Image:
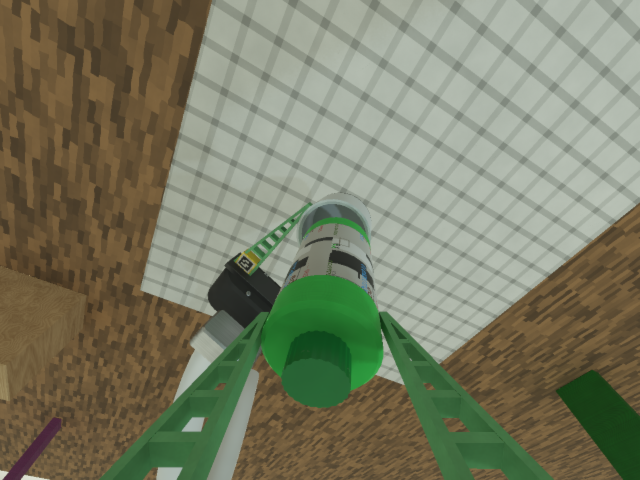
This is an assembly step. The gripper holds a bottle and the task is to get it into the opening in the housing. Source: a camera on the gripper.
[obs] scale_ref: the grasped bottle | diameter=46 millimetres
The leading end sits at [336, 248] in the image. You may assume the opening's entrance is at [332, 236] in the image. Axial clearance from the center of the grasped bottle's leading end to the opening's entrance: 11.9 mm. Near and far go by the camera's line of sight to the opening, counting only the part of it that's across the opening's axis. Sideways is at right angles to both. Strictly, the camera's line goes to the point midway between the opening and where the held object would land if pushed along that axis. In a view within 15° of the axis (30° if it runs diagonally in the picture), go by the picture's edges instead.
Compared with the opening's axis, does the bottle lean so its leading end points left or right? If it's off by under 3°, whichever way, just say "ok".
Left
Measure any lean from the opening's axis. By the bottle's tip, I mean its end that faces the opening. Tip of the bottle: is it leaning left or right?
Left.
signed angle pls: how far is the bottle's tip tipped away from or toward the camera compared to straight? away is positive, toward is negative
-5°
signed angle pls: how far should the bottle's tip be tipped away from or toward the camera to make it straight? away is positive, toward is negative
+5°
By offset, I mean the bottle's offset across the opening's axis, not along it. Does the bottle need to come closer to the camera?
Yes.
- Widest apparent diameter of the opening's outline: 65 px
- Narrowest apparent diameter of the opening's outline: 62 px
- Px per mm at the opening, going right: 1.4
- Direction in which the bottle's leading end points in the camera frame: [0.12, -0.40, 0.91]
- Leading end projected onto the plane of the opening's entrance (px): [338, 243]
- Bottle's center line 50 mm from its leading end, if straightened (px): [322, 279]
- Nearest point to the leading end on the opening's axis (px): [330, 241]
